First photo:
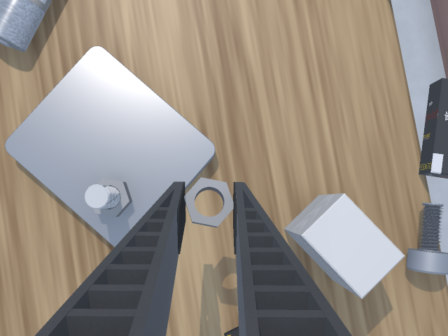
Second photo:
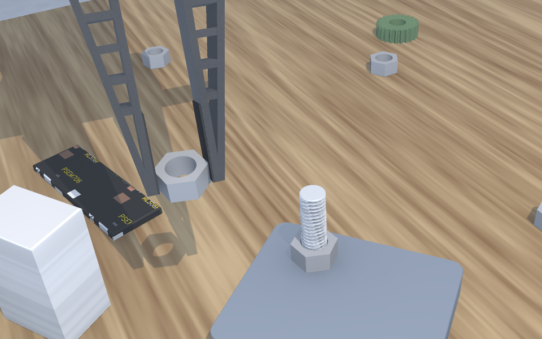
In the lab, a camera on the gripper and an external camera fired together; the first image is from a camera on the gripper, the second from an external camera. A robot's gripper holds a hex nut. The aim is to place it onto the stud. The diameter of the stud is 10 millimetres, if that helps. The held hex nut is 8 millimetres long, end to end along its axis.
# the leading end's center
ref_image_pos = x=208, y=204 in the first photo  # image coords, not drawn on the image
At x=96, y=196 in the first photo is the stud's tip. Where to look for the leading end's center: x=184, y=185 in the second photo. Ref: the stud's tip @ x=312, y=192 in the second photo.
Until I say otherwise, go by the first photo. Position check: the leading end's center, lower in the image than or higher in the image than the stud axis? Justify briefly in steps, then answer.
Leading end at x=208, y=204, stud at x=96, y=196
Gap along the axis ≈ 14.1 mm
Pushed straight on, it lands at x=209, y=204
Its miss has a component of 7.4 px toward the bottom of the picture
Scale that way ≈ 2.52 px/mm
Offset = 7.4 / 2.52 = 2.9 mm
Answer: lower
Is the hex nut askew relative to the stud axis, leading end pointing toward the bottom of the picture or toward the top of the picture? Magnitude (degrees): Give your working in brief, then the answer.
Leading end at x=208, y=204
10 mm back along its center line: x=209, y=201
If it were straight, that would be at x=208, y=204
The difference has a component of 2.9 px toward the top of the picture
At about 2.86 px/mm, that's 2.9 / 2.86 = 1.0 mm
Its rear end leans asin(1.0 / 10) = 6° that way, so its leading end points toward the bottom of the picture
Answer: down, 6°
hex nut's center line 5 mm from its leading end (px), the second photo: x=182, y=174
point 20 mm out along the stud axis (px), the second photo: x=310, y=146
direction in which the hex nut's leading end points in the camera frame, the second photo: [0.07, 0.74, 0.67]
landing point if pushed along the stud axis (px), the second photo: x=190, y=217
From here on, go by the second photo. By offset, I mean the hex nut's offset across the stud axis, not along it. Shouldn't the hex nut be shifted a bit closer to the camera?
No
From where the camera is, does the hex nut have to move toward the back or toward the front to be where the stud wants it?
back
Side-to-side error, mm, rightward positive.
-44.4 mm
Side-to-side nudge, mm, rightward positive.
44.4 mm
